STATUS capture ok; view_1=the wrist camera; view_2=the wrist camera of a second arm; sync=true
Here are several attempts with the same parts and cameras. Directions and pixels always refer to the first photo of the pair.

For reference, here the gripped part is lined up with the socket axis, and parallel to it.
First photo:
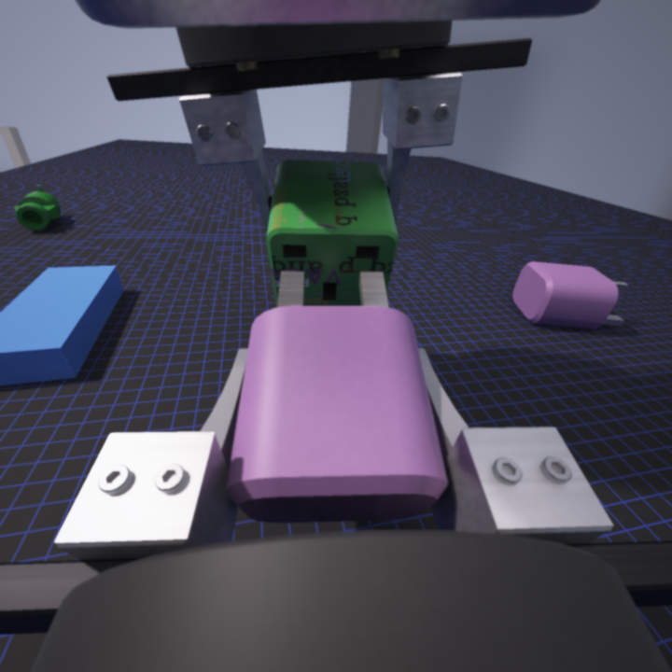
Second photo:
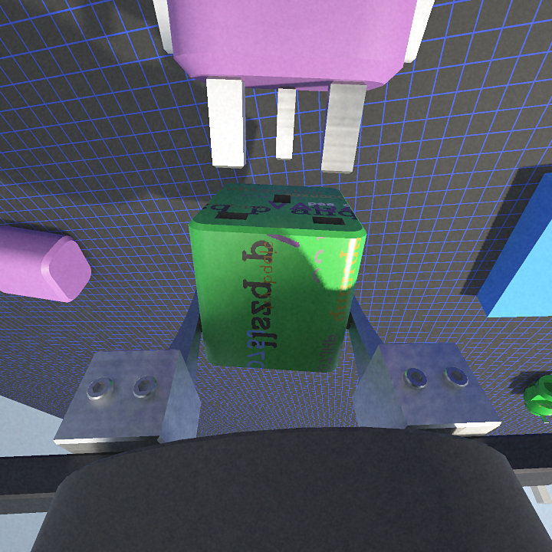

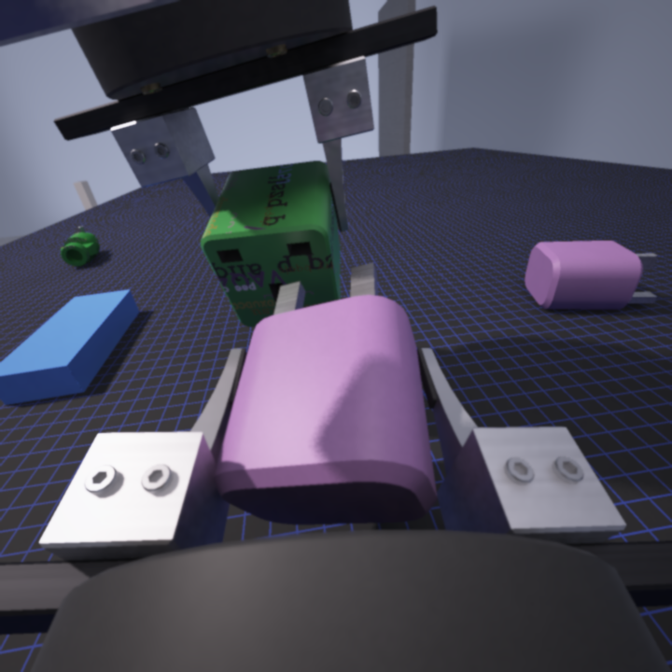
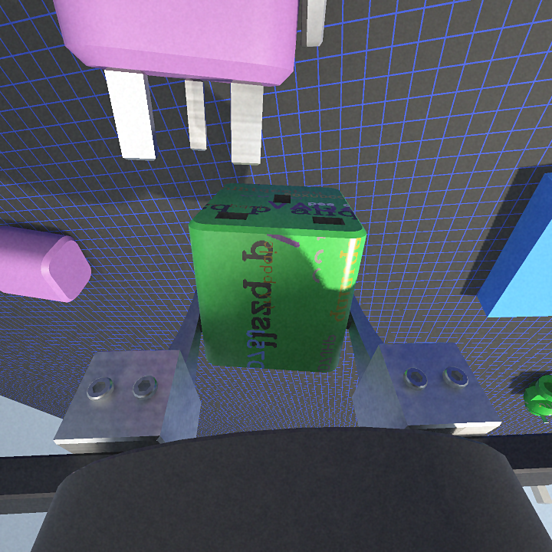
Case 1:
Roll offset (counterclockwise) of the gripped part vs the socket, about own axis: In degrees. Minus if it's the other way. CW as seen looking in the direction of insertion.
13
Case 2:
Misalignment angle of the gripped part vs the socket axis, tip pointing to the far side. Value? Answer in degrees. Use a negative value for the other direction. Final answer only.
2
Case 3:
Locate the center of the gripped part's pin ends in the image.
x=338, y=302
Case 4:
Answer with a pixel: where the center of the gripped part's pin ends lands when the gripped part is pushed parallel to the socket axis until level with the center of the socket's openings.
x=338, y=277
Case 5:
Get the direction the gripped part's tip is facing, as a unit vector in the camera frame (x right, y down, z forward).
[0.05, -0.76, 0.65]

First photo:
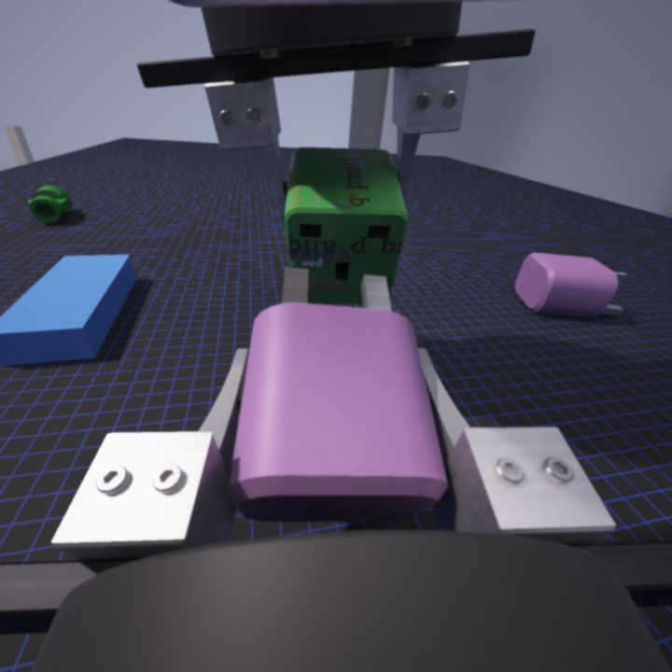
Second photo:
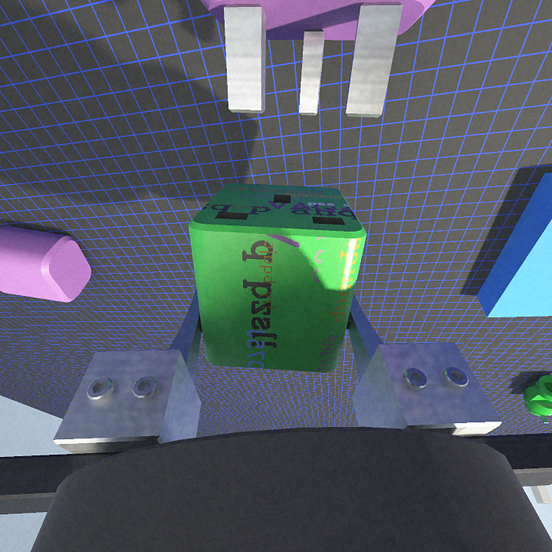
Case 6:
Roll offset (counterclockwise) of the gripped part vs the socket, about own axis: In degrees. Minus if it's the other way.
-7
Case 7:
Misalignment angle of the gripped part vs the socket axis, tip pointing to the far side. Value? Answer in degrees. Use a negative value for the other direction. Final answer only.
0
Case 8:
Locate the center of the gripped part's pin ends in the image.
x=330, y=299
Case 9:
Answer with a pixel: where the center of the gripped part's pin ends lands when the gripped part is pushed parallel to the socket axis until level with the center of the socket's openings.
x=329, y=255
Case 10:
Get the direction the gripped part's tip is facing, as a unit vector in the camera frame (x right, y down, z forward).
[-0.03, -0.80, 0.60]

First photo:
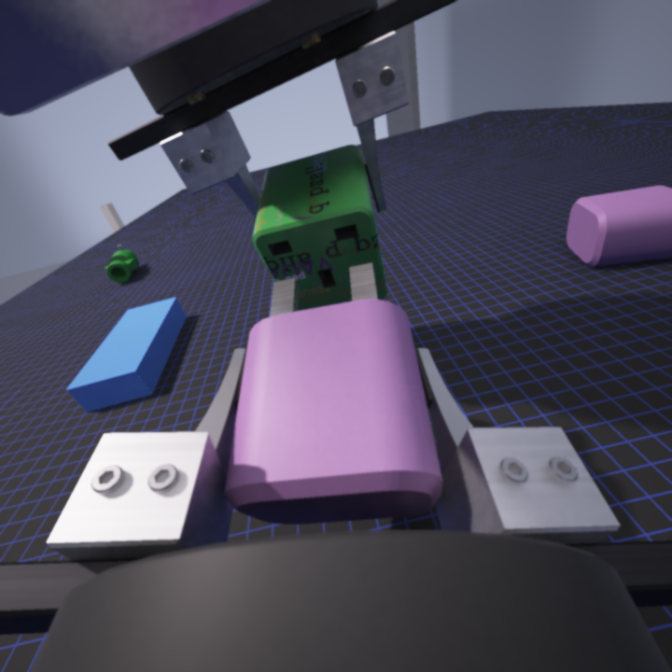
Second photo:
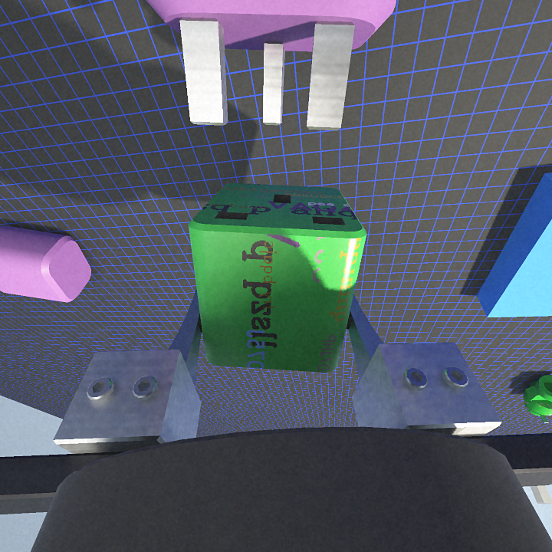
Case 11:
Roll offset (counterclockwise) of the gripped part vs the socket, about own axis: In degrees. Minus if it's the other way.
-1
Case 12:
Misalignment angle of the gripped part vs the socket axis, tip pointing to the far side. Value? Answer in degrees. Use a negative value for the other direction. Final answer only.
0
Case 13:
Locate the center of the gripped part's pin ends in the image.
x=331, y=299
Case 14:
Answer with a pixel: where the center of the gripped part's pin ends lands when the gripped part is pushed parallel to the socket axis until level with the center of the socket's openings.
x=330, y=259
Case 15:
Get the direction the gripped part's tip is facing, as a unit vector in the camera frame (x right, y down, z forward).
[-0.03, -0.80, 0.60]

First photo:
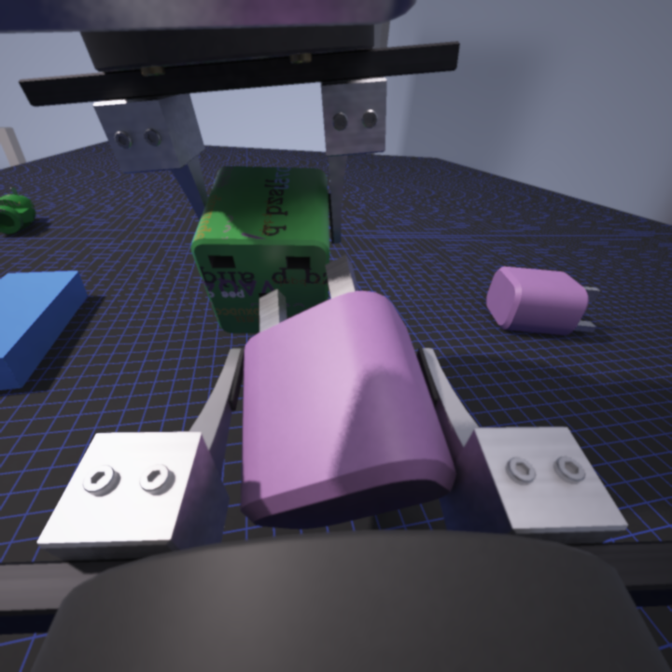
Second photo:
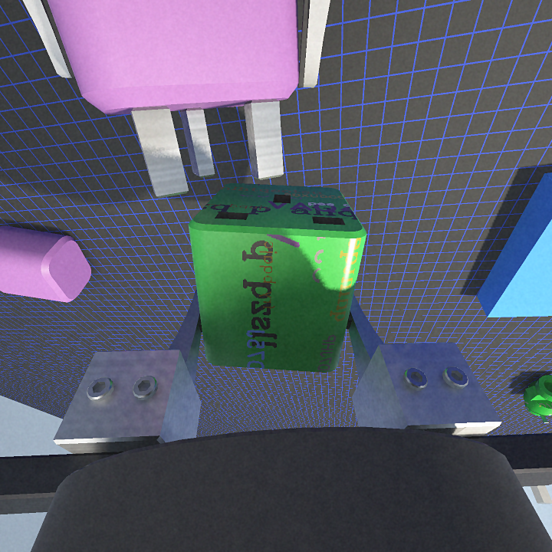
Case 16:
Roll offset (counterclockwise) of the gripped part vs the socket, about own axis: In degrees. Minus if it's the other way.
30
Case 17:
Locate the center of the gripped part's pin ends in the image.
x=320, y=299
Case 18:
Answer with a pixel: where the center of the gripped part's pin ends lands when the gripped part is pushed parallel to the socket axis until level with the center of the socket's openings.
x=320, y=285
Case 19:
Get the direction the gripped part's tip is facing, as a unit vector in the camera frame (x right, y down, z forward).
[-0.14, -0.79, 0.60]
